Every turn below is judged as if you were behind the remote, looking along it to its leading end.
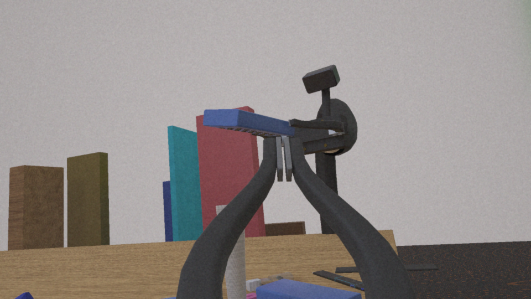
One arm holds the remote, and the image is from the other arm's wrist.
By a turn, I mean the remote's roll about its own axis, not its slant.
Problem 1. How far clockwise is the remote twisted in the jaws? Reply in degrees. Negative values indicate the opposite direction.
-13
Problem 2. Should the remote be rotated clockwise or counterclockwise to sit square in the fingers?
Clockwise
